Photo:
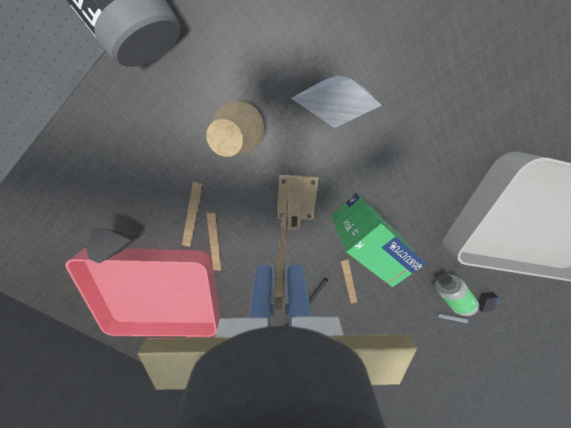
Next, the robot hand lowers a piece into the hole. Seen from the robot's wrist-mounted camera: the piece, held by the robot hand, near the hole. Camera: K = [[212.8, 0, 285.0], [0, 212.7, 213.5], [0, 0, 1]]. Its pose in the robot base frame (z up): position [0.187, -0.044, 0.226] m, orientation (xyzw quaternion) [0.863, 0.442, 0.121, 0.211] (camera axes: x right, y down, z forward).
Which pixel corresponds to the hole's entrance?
[294, 222]

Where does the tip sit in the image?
[284, 219]

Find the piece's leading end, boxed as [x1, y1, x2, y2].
[281, 214, 286, 224]

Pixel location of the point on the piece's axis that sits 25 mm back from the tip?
[283, 235]

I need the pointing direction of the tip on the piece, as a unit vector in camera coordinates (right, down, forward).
[0.03, -0.47, 0.88]

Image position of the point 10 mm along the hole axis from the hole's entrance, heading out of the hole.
[294, 227]

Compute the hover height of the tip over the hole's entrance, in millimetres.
5.9

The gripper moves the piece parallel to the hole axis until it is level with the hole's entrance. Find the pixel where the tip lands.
[284, 216]

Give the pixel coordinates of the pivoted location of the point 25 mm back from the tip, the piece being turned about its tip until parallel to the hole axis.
[284, 235]

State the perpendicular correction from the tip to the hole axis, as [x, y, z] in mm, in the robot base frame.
[10.5, 3.9, 0.0]

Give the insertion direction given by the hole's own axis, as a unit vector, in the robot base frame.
[0.00, 0.00, -1.00]

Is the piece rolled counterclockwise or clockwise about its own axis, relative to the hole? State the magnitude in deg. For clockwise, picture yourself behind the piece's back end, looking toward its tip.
2 deg counterclockwise

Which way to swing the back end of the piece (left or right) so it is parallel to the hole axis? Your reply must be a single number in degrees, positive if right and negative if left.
3

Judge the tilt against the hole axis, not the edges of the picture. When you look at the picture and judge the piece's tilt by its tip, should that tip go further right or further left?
The tip should go further left.

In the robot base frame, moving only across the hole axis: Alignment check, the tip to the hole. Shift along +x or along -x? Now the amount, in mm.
10.5 mm +x

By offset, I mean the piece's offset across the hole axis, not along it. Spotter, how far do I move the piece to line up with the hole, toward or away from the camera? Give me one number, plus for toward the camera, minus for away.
-7.0 mm

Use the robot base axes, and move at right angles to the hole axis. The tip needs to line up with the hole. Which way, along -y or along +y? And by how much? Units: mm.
3.9 mm +y

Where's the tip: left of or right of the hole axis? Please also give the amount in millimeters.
8.8 mm left

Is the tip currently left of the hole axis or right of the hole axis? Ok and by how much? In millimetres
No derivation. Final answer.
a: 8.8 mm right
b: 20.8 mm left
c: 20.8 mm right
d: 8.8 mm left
d
